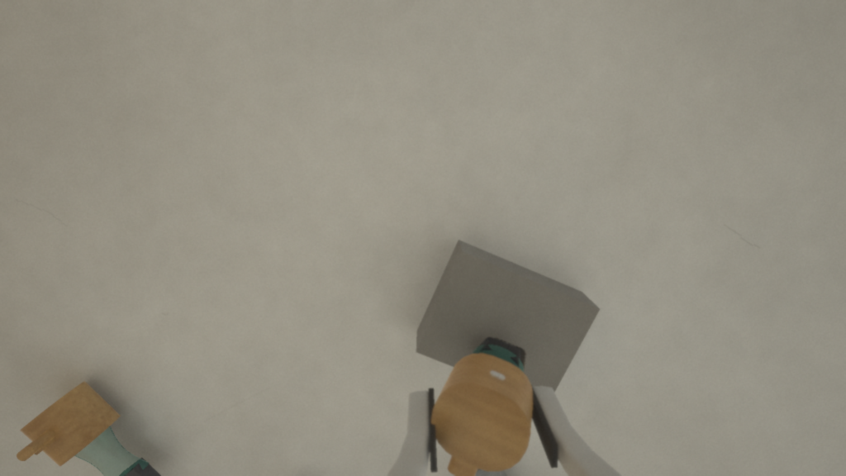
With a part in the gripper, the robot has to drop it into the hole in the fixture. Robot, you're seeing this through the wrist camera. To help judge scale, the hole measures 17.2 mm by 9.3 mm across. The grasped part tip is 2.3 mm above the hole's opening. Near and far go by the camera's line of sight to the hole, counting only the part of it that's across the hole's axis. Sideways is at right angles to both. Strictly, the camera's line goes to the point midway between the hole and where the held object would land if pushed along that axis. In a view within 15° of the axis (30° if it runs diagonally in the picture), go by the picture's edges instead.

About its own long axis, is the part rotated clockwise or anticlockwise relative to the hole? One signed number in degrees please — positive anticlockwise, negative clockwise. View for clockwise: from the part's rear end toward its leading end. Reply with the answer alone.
6
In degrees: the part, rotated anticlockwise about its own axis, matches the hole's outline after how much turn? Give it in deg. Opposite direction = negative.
-6
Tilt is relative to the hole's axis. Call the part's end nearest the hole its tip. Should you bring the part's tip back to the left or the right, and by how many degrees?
The left, 13°
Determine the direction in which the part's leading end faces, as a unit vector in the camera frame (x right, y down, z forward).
[0.27, -0.12, 0.96]
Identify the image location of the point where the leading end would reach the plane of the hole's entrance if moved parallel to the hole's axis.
x=499, y=349
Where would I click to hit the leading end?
x=500, y=353
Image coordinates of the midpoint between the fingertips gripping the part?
x=480, y=395
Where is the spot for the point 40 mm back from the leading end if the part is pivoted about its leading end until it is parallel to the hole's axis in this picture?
x=528, y=431
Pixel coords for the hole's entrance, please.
x=503, y=355
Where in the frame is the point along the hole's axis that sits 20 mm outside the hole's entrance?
x=515, y=388
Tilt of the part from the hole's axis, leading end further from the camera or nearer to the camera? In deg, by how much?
further, 11 degrees
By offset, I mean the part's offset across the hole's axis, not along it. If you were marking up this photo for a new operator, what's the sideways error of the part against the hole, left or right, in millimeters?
Left, 0.8 mm
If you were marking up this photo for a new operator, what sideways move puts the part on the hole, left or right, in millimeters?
Right, 0.8 mm
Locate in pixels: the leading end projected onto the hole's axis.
x=504, y=359
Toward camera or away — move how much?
2.6 mm away from the camera.
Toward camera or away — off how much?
2.6 mm toward the camera.
